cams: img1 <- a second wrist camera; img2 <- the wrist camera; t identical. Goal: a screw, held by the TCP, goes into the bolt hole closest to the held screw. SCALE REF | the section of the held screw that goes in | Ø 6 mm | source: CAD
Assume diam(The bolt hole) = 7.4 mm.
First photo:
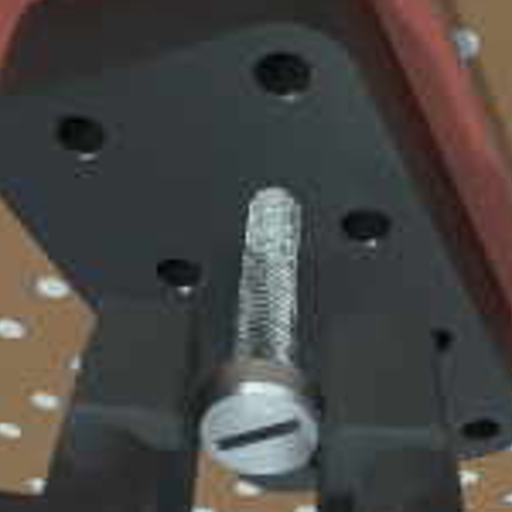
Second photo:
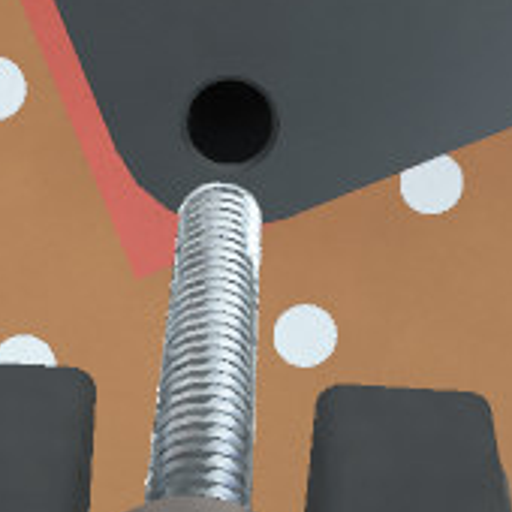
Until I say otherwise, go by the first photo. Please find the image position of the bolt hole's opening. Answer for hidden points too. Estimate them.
(282, 76)
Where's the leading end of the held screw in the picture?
(274, 208)
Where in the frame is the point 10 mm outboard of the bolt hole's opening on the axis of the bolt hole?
(279, 125)
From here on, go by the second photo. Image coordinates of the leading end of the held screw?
(220, 215)
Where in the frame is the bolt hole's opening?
(229, 124)
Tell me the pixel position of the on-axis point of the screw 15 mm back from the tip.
(210, 348)
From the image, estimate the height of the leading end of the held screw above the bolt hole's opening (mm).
25
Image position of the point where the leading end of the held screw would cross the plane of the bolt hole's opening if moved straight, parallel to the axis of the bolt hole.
(230, 122)
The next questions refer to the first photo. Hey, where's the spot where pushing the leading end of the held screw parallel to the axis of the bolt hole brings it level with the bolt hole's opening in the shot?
(282, 77)
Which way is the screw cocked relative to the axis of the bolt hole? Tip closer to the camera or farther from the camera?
farther
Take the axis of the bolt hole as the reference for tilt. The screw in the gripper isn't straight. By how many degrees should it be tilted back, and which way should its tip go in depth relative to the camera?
14°, tip toward the camera
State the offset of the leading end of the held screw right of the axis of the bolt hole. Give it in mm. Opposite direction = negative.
0
